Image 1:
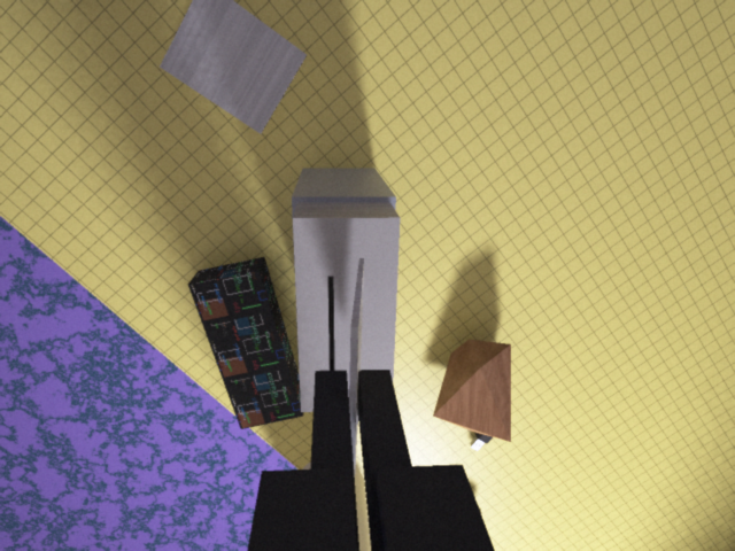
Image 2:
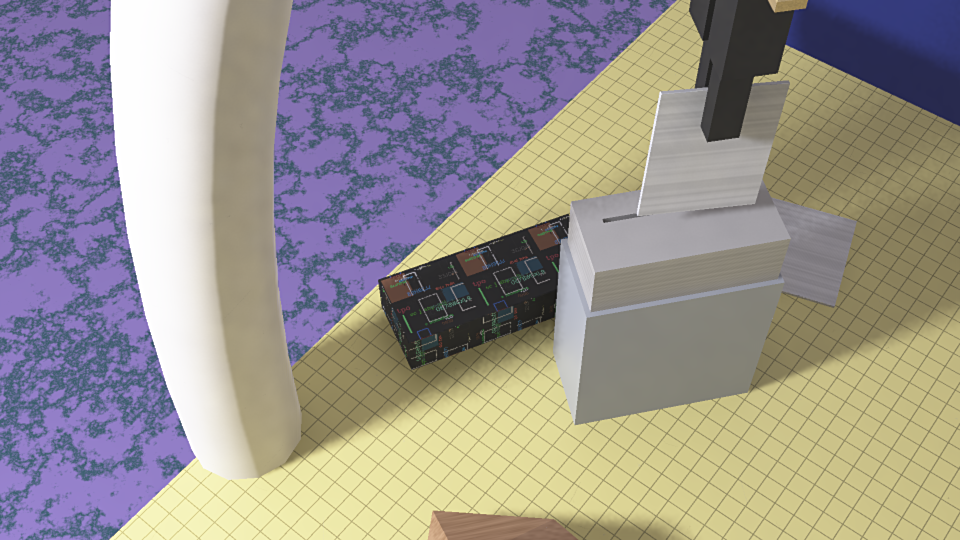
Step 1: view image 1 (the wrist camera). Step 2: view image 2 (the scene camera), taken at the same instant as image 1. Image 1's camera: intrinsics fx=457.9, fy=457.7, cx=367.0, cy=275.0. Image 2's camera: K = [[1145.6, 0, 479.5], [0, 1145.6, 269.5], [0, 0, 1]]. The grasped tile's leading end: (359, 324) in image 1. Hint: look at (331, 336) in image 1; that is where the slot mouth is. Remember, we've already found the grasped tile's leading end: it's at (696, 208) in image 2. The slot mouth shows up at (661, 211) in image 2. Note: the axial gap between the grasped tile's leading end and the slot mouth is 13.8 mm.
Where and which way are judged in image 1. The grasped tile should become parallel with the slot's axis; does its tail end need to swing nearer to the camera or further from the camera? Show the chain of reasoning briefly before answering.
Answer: Leading end at (359, 324)
50 mm back along its center line: (355, 376)
If it were straight, that would be at (368, 385)
The difference has a component of 8.9 px nearer to the camera
At about 2.33 px/mm, that's 8.9 / 2.33 = 3.8 mm
Its tail end leans asin(3.8 / 50) = 4° that way, so its leading end points further from the camera
So: further

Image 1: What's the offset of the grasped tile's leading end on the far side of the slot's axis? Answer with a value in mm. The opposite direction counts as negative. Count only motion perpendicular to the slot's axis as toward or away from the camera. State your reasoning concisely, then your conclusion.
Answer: Image 1: leading end at (359, 324), slot at (331, 336)
Image 2: leading end at (696, 208), slot at (661, 211)
Let g be the gap along the axis, d the offset away from image 1's camera, and s the offset to the right in image 1
s ≈ 14.1 mm
In image 1 it looks -5.2 mm out along the axis: 0.47 g + 0.88 d - 0.06 s = -5.2
In image 2 it looks 4.2 mm out along the axis: 0.66 g - 0.36 d - 0.66 s = 4.2
Solving: g = 13.8 mm, d = -12.3 mm
So: -12.3

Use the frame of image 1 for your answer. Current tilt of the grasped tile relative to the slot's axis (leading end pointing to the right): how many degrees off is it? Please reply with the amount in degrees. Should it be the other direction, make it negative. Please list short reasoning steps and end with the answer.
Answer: Leading end at (359, 324)
50 mm back along its center line: (355, 376)
If it were straight, that would be at (368, 385)
The difference has a component of 12.4 px to the left
At about 2.73 px/mm, that's 12.4 / 2.73 = 4.5 mm
Its tail end leans asin(4.5 / 50) = 5° that way, so its leading end points to the right
So: 5

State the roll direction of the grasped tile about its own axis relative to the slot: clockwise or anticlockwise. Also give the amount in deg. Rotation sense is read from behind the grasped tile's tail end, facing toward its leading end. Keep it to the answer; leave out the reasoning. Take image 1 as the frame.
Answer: clockwise, 1 degree
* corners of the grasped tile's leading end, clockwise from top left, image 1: (359, 259), (364, 259), (360, 383), (355, 383)
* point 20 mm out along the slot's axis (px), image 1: (331, 356)
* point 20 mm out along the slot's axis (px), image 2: (665, 186)
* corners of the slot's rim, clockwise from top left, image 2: (602, 218), (717, 199), (719, 203), (603, 222)
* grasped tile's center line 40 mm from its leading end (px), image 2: (710, 150)
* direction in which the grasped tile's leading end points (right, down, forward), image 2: [-0.04, 0.69, 0.72]
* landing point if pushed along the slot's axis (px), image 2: (692, 225)
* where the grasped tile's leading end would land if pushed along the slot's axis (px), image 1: (358, 311)
